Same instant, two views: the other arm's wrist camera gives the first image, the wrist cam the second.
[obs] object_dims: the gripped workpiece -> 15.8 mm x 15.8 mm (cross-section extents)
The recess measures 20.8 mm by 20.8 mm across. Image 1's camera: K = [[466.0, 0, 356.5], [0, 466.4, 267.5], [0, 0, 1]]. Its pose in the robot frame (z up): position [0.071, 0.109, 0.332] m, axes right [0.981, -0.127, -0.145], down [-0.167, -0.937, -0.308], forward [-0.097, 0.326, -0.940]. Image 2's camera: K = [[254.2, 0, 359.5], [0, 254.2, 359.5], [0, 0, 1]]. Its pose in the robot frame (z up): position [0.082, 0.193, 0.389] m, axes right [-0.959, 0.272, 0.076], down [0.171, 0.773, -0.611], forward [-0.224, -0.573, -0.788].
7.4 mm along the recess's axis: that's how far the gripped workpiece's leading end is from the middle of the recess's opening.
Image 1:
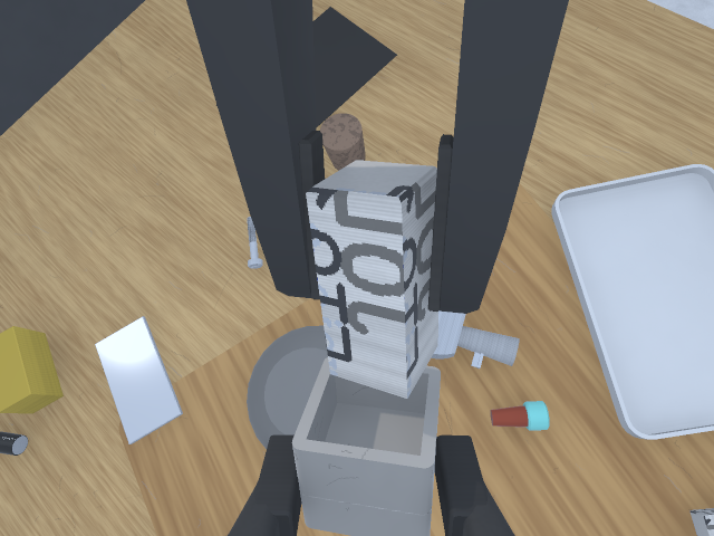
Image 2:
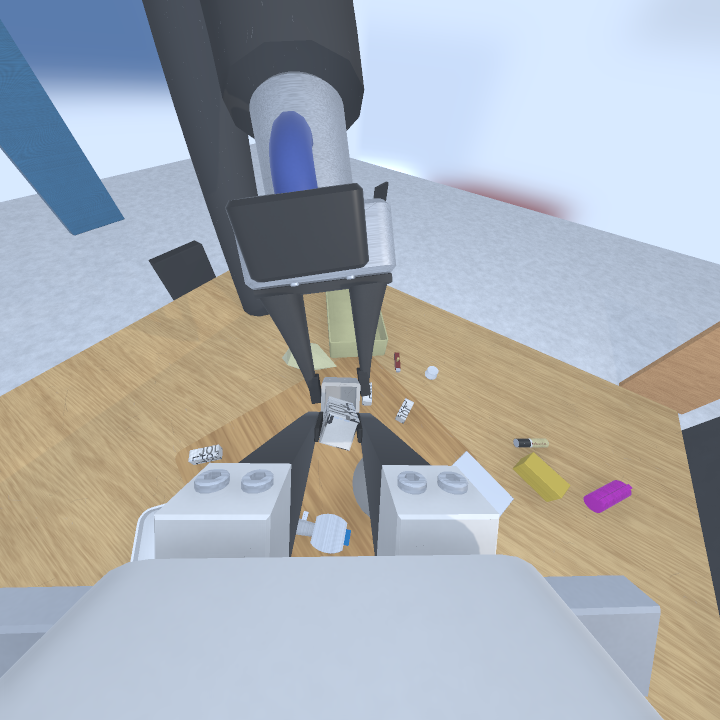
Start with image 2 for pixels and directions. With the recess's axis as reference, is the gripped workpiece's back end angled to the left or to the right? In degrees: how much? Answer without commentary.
2 deg right
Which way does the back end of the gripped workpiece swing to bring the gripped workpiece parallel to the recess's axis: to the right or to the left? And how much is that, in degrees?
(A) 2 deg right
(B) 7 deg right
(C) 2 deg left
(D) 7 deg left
C
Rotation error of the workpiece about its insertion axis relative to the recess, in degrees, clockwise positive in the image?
+16
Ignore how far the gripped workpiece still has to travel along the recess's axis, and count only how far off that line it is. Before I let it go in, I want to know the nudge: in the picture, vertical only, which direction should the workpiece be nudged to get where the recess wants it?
Up
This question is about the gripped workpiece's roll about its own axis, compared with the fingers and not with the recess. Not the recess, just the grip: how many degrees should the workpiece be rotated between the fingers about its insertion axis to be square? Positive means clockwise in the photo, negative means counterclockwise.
-16°
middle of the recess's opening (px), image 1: [372, 404]
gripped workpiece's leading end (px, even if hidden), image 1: [385, 362]
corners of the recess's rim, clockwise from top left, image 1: [333, 363], [429, 373], [420, 455], [306, 439]
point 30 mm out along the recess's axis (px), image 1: [367, 273]
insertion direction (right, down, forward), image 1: [0.04, 0.87, 0.49]
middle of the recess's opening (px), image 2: [340, 401]
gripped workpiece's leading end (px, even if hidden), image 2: [336, 410]
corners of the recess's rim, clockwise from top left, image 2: [325, 385], [356, 386], [355, 417], [324, 416]
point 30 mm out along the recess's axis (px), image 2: [341, 415]
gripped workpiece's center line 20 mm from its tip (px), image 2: [338, 420]
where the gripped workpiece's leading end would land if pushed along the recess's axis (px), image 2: [336, 407]
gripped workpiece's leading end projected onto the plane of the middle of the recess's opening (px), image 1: [386, 390]
